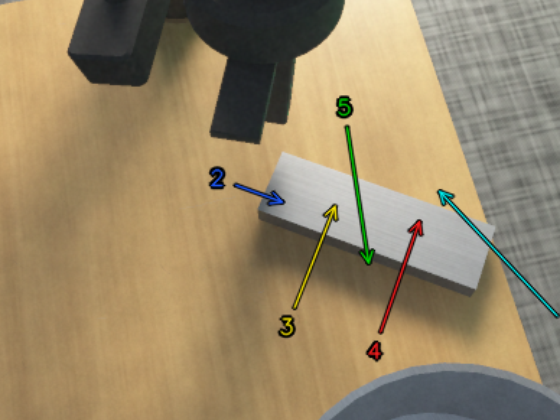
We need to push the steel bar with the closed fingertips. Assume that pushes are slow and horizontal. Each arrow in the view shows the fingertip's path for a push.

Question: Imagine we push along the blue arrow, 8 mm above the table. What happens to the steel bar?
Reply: It slides along with almost no turn.
